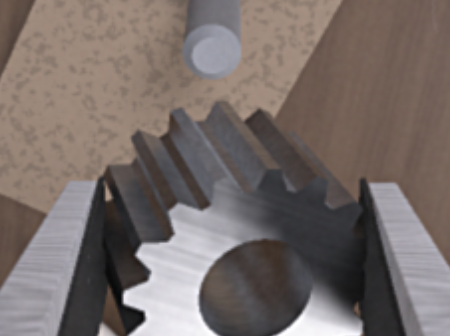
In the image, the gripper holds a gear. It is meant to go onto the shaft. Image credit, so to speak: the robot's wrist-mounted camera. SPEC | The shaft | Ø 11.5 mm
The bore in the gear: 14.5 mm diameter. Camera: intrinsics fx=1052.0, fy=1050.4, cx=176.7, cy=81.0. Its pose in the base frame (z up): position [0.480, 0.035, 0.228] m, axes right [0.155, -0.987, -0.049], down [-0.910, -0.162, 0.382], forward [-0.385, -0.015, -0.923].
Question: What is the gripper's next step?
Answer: Tilt the gear's rear end 17° left and 2° away from the camera, pivoting on its leading end. Then slide it straight on.
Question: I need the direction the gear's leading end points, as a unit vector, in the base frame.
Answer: [-0.08, 0.28, -0.96]
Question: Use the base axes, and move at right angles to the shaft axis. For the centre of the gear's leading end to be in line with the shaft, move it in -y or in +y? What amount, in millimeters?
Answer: 0 mm
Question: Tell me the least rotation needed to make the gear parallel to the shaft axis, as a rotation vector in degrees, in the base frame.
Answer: [-16, -4, 0]
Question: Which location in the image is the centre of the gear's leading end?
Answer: (207, 210)
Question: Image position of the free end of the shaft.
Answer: (211, 56)
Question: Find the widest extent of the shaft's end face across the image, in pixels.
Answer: 39 px
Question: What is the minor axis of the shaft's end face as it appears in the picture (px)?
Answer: 36 px
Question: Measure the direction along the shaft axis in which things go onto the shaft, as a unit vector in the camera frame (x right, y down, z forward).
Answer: [0.05, -0.38, 0.92]
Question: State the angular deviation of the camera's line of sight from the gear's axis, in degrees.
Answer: 31°
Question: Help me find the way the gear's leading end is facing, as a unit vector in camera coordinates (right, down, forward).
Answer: [-0.24, -0.34, 0.91]
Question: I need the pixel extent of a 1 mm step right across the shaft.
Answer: 5.2
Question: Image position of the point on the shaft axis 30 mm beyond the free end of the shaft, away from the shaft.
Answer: (208, 120)
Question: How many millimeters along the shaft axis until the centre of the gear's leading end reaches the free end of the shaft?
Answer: 62 mm
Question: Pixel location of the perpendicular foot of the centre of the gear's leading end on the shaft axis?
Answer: (203, 215)
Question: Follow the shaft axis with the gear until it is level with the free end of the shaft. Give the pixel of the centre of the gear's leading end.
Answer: (214, 52)
